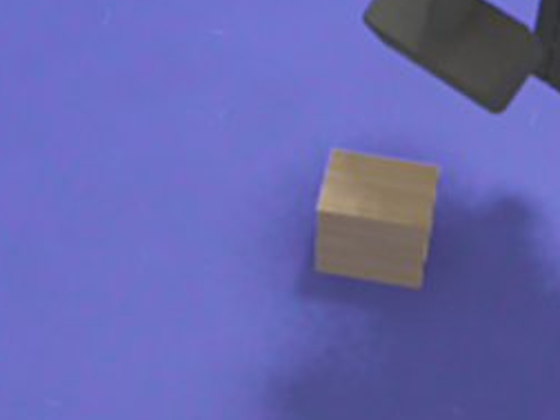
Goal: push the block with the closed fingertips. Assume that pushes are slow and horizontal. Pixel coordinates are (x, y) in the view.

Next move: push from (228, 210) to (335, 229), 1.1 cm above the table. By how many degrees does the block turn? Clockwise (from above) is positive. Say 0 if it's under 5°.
0
